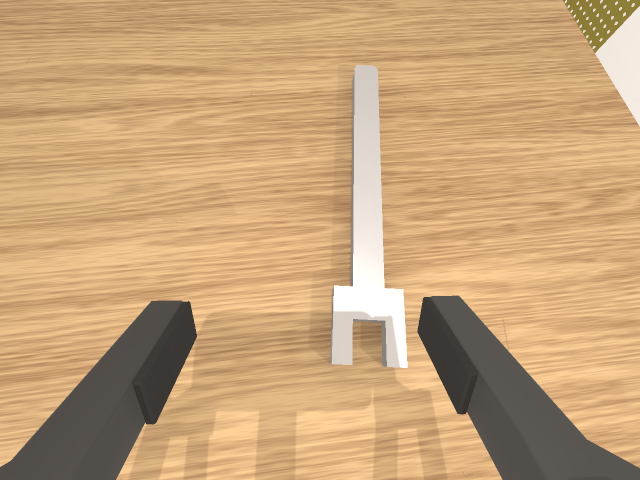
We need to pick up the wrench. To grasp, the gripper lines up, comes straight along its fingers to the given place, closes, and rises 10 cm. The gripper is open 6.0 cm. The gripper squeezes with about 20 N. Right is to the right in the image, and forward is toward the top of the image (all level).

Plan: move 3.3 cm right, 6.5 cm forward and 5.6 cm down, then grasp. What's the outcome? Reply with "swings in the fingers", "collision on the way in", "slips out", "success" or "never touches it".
success

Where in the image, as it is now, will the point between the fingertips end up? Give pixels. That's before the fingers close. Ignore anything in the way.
(372, 202)
